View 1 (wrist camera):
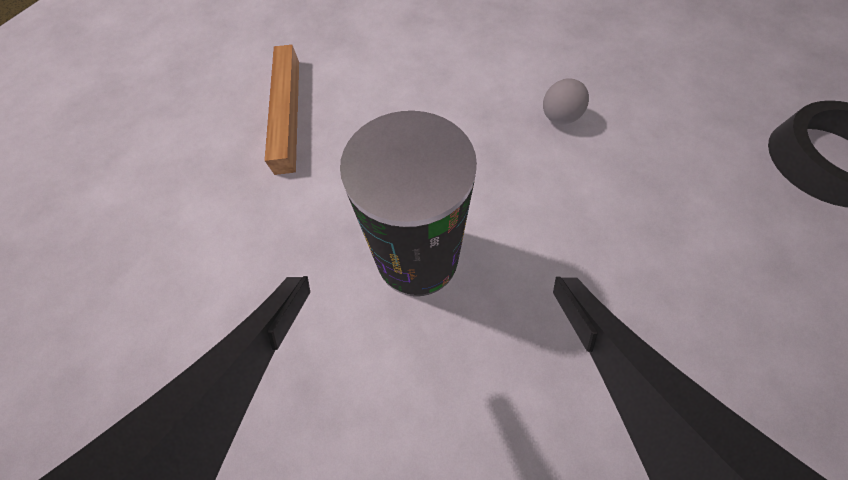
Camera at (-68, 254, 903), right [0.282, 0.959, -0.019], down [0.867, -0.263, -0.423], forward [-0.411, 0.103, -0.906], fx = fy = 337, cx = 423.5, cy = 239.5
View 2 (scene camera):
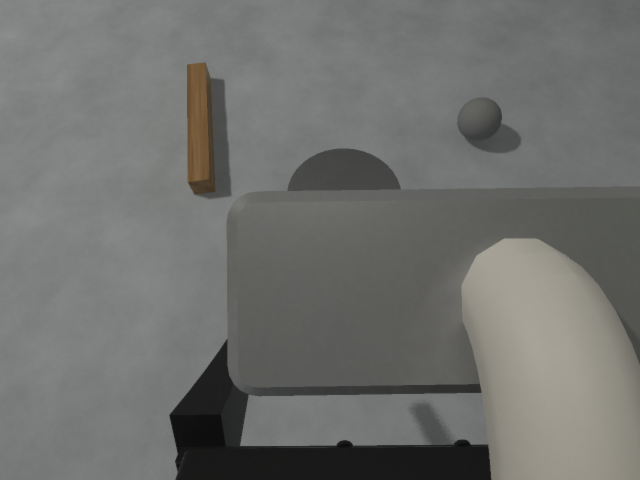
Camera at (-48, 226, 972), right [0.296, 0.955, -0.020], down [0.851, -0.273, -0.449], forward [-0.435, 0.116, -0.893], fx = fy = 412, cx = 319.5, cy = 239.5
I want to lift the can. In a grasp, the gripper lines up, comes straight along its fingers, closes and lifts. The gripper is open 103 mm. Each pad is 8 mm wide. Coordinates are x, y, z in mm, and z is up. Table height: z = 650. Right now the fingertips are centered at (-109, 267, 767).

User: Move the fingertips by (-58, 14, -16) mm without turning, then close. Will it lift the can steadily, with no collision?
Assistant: Yes.

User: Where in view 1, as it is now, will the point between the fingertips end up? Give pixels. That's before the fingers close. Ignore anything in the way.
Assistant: (424, 186)

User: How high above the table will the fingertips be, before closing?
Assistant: 101 mm
